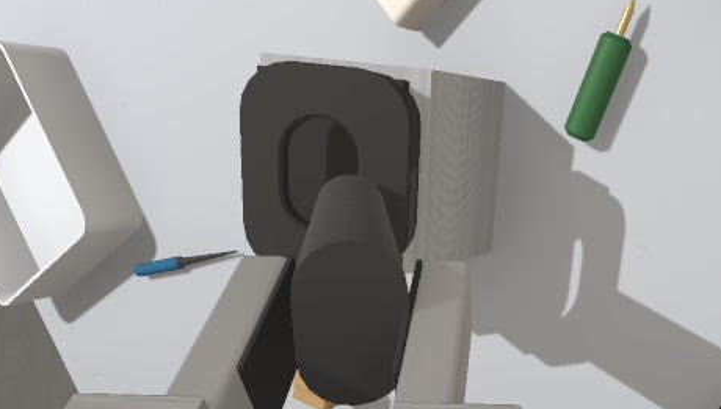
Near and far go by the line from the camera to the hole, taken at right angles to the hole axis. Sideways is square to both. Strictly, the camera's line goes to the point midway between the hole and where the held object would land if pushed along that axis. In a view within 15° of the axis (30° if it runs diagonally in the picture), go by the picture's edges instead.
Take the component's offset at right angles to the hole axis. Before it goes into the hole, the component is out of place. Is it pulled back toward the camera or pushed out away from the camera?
Pulled back
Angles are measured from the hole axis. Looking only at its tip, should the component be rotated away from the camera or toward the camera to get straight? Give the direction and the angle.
Toward the camera, 11°
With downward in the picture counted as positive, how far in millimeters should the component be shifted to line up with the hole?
-18 mm
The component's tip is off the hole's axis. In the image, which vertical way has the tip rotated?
Up
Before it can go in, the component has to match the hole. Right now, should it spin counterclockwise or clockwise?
clockwise
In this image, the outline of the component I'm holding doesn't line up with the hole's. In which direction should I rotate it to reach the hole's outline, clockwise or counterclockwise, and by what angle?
Clockwise, 4°.
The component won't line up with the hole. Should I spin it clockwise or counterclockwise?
Spin it 4° clockwise.
